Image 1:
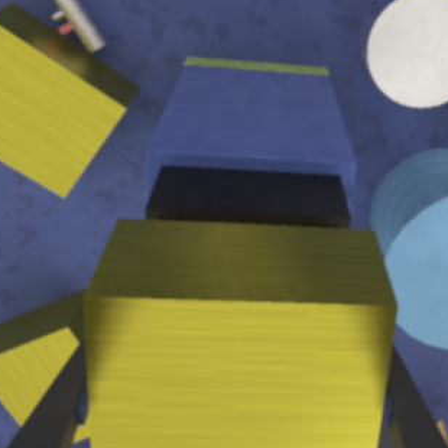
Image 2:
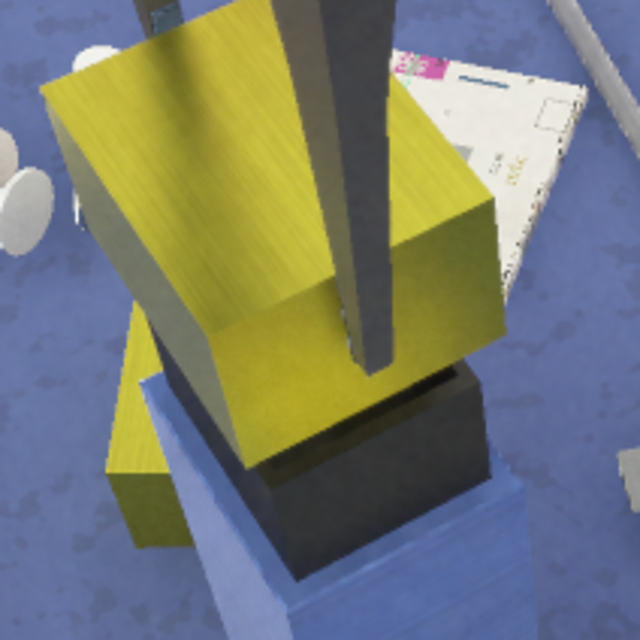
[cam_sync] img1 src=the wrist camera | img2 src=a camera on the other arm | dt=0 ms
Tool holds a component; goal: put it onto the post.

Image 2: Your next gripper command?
It's lined up and straight, so slide it straight on.
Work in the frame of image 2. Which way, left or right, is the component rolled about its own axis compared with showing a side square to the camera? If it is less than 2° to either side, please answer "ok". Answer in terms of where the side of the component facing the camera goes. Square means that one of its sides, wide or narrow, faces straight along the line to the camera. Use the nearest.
right
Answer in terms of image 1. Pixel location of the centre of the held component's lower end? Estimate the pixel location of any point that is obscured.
(245, 310)
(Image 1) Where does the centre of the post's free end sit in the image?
(246, 281)
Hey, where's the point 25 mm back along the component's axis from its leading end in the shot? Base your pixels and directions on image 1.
(240, 388)
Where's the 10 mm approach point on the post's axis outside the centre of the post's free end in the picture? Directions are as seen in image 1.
(245, 305)
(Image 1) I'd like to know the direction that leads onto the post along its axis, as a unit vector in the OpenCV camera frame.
[-0.11, -0.40, 0.91]
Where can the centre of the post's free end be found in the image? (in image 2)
(304, 332)
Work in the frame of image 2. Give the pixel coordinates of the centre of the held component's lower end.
(293, 282)
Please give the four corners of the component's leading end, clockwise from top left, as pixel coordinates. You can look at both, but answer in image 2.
(88, 229), (334, 116), (507, 336), (246, 470)
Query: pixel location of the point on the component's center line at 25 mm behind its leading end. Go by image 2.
(265, 159)
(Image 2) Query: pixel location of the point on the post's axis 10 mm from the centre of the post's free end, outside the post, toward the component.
(294, 289)
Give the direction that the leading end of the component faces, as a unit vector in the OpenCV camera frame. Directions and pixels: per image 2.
[0.03, 0.55, 0.83]
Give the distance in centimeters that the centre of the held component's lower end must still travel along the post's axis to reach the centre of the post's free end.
1.2 cm
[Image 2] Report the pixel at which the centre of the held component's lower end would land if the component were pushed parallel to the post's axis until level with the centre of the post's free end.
(304, 332)
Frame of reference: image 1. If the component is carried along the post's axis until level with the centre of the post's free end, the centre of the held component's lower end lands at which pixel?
(246, 281)
